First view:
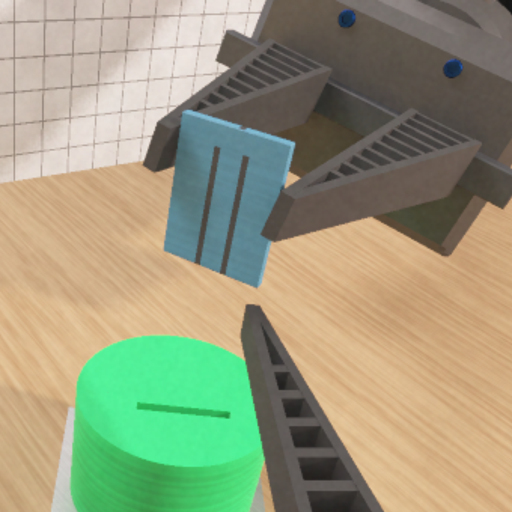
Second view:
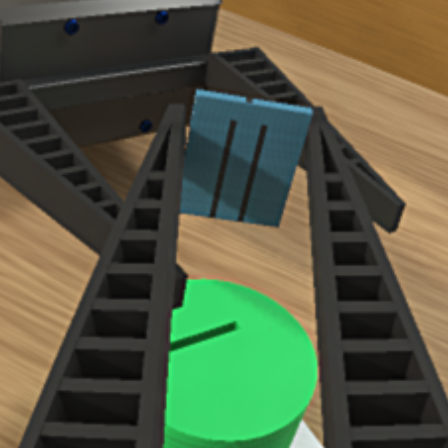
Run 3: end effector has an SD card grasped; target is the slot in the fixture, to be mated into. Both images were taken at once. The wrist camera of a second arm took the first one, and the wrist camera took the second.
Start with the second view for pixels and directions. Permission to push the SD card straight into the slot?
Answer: No. Turn the SD card 31.1 degrees counterclockwise, as seen from its rear end. Then slide it straight in.

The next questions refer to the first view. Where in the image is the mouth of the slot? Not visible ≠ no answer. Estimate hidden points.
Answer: (183, 410)

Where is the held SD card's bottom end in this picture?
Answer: (210, 267)

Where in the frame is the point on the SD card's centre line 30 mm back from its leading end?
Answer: (235, 136)

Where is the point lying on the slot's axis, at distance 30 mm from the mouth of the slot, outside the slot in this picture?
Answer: (201, 314)

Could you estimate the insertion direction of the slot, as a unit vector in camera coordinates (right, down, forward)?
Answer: [-0.10, 0.79, 0.60]

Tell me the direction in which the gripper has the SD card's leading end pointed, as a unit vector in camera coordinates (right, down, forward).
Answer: [-0.10, 0.79, 0.60]

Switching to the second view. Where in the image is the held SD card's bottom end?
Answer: (226, 217)

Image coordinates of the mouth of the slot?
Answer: (199, 337)

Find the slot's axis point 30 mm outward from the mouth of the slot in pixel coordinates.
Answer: (217, 257)

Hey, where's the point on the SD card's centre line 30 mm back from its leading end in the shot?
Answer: (253, 109)

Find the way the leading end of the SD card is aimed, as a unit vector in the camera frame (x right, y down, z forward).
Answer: [-0.23, 0.77, 0.59]

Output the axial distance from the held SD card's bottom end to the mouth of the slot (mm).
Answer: 42.7 mm

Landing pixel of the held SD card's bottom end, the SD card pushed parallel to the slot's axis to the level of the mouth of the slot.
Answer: (198, 337)

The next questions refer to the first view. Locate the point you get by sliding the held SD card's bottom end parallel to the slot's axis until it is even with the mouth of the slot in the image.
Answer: (183, 410)
